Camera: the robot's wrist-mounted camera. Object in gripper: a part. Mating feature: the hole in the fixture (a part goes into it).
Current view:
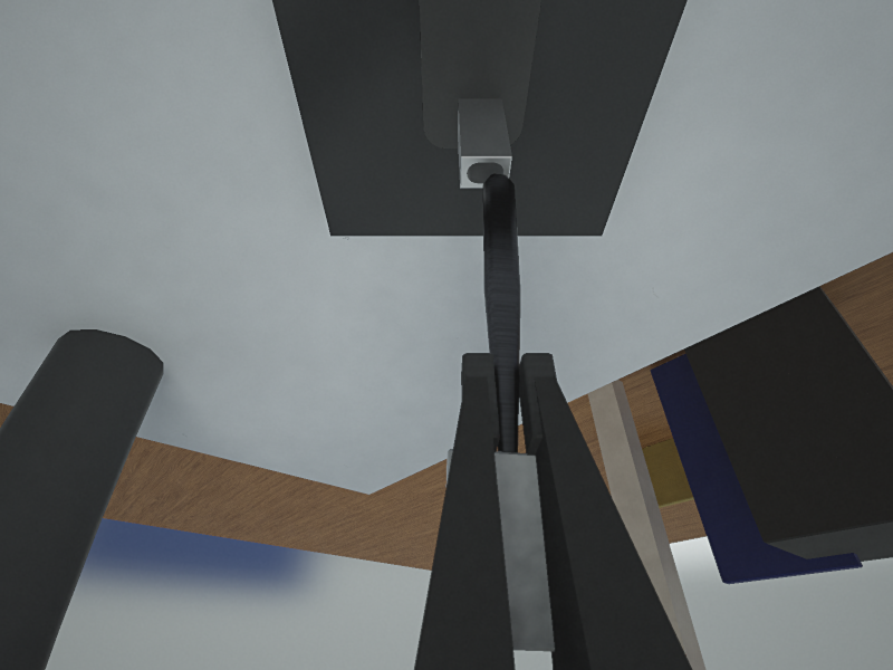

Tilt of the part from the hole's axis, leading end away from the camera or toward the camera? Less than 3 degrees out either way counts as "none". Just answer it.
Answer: toward
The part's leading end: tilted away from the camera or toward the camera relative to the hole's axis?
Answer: toward
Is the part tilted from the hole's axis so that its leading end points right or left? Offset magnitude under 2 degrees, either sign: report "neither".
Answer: right
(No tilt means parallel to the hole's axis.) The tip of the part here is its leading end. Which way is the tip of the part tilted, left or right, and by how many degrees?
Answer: Right, 4 degrees
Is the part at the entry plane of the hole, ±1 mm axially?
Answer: yes
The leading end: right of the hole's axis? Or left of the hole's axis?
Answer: right
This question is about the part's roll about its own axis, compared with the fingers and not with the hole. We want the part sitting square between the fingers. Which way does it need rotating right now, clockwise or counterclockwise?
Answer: It needs rotating counterclockwise, by 6°.
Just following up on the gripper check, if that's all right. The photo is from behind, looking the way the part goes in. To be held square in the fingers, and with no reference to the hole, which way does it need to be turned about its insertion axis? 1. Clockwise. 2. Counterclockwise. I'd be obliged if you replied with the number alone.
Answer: 2
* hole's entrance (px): (485, 173)
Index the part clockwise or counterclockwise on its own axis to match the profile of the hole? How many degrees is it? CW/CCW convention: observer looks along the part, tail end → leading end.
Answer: 6 degrees counterclockwise
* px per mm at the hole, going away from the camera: 2.6
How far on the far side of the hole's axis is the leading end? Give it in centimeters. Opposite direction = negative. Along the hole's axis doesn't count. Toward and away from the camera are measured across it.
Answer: 0.26
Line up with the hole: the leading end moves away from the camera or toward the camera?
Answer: toward
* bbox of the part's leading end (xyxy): [489, 173, 507, 182]
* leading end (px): (498, 178)
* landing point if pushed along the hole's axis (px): (498, 177)
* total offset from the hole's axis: 0.50 cm
